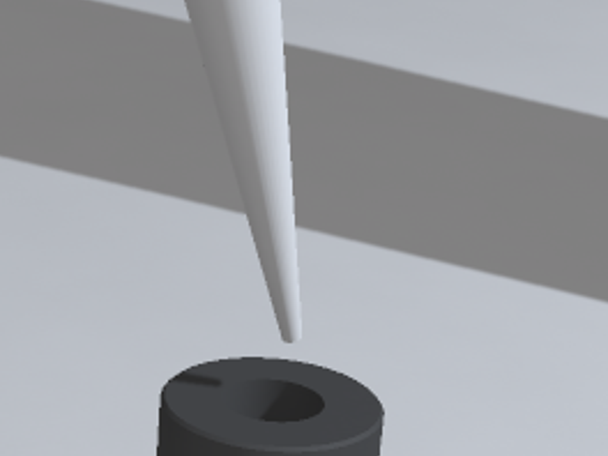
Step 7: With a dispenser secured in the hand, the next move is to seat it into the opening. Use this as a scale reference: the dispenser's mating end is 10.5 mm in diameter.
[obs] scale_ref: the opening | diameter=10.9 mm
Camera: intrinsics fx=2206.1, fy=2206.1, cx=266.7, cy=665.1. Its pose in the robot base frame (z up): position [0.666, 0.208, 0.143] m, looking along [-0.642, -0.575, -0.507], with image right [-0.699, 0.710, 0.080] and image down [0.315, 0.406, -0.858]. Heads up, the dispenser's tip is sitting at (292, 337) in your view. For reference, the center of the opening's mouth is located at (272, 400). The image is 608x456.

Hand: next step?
Swing the dispenser's top 13.7° right and 5.7° away from the camera, pivoting on its bottom. Shift the dispenser 1.4 mm left and 1.0 mm towards the camera. Then slide it straight in.
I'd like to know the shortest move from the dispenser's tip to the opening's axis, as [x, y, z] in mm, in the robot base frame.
[1.7, -0.4, 0.0]
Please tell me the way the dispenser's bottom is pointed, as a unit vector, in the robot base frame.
[-0.23, 0.11, -0.97]
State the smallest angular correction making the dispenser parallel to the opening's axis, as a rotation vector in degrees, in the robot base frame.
[-6, -13, 0]
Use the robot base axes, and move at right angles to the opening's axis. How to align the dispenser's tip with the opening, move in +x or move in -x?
+x
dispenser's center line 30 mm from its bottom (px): (243, 59)
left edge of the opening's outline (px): (220, 395)
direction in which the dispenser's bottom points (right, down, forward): [0.16, 0.80, 0.58]
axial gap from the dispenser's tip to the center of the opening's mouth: 6.7 mm
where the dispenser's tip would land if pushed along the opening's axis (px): (286, 397)
